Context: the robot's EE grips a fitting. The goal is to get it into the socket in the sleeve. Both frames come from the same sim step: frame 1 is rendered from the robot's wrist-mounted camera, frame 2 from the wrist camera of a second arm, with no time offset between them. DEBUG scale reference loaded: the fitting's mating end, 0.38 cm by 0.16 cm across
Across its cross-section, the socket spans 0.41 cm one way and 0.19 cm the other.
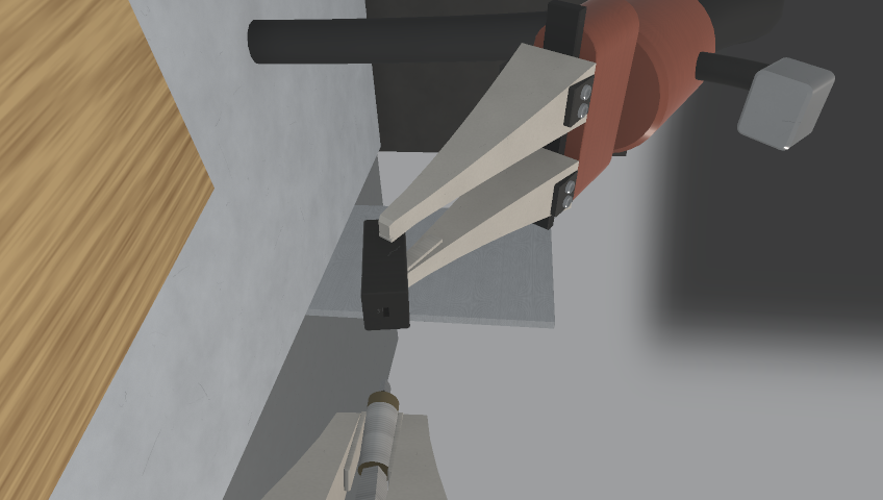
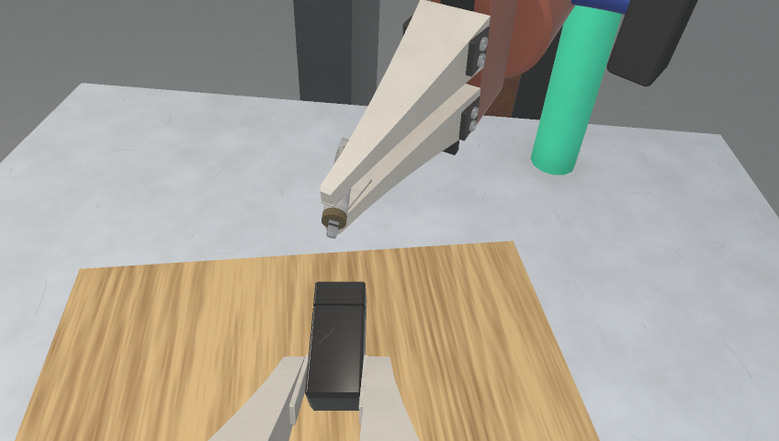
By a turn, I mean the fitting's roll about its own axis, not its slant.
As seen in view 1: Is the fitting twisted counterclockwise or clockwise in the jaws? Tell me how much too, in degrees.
22° counterclockwise
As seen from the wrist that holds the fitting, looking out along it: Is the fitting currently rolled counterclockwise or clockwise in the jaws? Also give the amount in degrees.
22° counterclockwise
